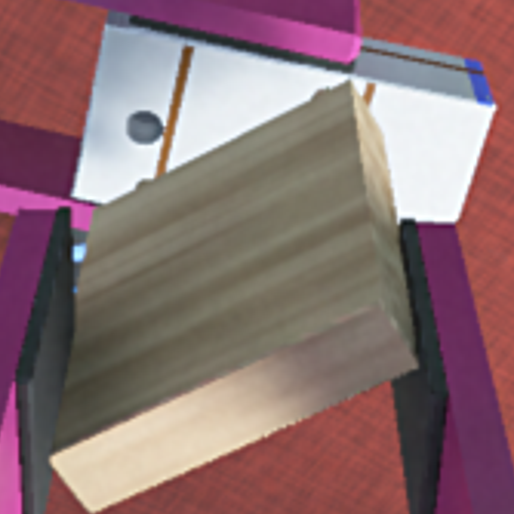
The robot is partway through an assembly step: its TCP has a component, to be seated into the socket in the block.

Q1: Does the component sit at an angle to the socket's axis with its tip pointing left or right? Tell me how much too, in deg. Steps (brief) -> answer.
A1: Tip at (236, 145)
50 mm back along its center line: (230, 346)
If it were straight, that would be at (230, 346)
The difference has a component of 0.0 px right
At about 8.5 px/mm, that's 0.0 / 8.5 = 0.0 mm
Its tail end leans asin(0.0 / 50) = 0° that way
So: 0°
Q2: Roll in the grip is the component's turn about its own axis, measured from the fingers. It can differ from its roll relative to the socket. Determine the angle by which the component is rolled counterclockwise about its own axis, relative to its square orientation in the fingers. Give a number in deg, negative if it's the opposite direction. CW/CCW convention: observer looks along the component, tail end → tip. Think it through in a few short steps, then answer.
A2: Across its tip, its midline runs from (136, 196) to (340, 92)
Square in the fingers, that would run from (118, 142) to (354, 149)
So it's rolled about 32° counterclockwise
So: 32
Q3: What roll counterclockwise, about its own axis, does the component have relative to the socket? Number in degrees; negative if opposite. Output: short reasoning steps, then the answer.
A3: Across its tip, its midline runs from (136, 196) to (340, 92)
Matched to the socket, that would run from (120, 122) to (351, 168)
So it's rolled about 43° counterclockwise
So: 43
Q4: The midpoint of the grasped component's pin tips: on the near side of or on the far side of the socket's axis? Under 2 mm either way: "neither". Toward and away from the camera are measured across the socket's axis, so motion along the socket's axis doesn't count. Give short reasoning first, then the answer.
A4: Tip at (236, 145), socket at (241, 147)
Gap along the axis ≈ 5.7 mm
Pushed straight in, it lands at (236, 128)
Its miss has a component of 19.3 px to the near side
Scale that way ≈ 5.75 px/mm
Offset = 19.3 / 5.75 = 3.4 mm
So: near side
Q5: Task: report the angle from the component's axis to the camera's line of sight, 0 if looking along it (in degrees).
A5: 28
